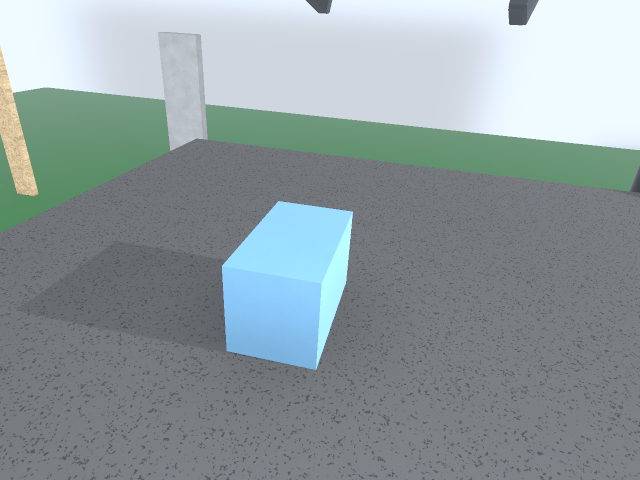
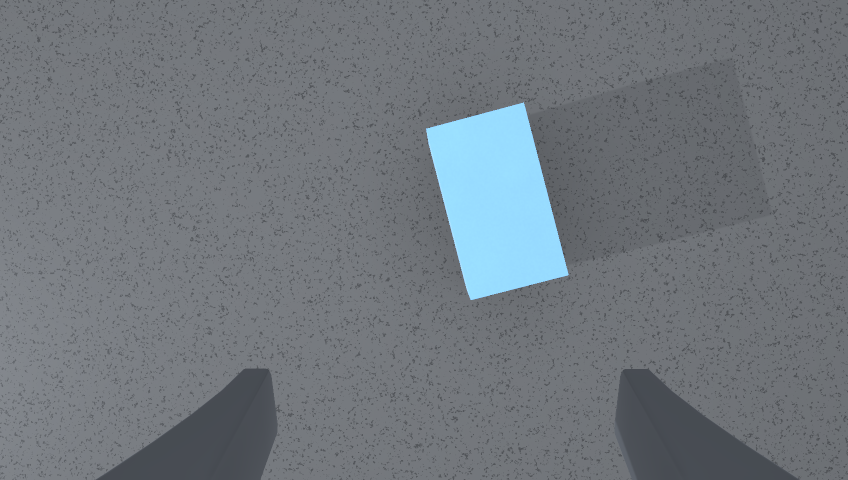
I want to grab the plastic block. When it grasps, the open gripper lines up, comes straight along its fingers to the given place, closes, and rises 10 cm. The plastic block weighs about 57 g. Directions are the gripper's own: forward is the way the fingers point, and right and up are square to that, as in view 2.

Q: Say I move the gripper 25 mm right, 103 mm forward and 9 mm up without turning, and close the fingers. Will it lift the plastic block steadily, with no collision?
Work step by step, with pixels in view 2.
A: Open fingertips: (419, 201) and (610, 199)
Their height above the table: 15 mm
Way in: clear.
The fingers overlap it by 23 mm from their tips.
Width at the pads: 35 mm
Once gripped, the pads press on it head-on.
Weight: about 57 g
Center of mass: (492, 204)
The pads can hold that.
Answer: Yes.

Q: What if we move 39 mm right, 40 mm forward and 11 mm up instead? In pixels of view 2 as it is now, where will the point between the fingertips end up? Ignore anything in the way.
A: (597, 265)

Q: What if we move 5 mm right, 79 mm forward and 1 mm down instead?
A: (457, 252)
